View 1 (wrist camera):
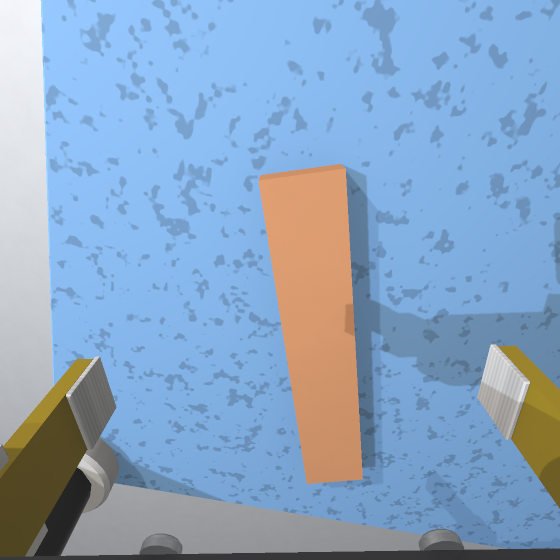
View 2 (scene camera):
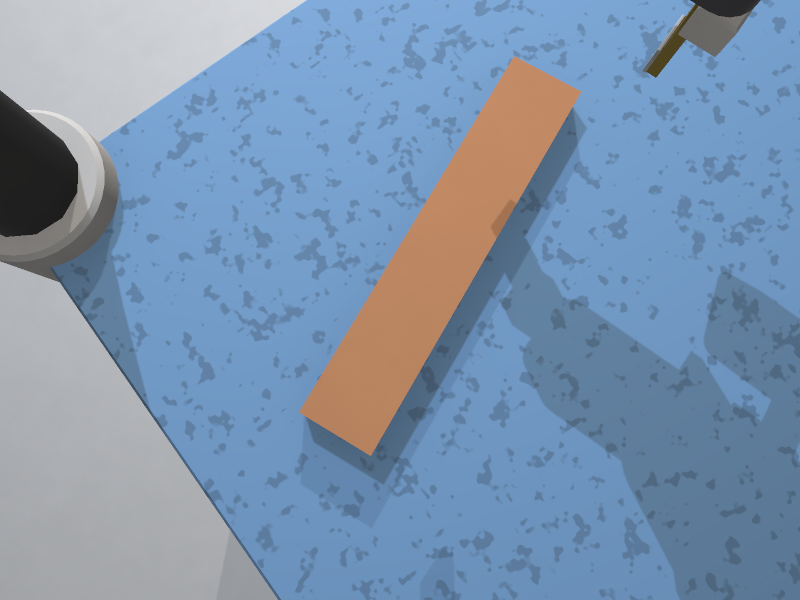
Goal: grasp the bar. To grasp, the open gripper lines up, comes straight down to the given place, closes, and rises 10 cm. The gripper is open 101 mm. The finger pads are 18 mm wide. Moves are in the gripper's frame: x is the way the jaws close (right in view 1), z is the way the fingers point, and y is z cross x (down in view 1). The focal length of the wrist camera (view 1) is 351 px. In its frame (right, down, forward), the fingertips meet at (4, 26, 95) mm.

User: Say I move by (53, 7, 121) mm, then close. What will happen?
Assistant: A finger hits the bar on the way in.

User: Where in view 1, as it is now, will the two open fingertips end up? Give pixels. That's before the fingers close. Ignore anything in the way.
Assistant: (293, 247) and (467, 240)

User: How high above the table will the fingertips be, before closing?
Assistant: 5 mm

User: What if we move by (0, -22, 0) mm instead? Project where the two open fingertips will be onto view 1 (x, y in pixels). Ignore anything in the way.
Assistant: (86, 313) and (501, 298)

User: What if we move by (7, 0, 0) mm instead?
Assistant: (134, 381) and (509, 370)

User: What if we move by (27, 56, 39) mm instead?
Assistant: (240, 418) and (472, 412)

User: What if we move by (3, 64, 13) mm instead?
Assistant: (174, 487) and (438, 482)
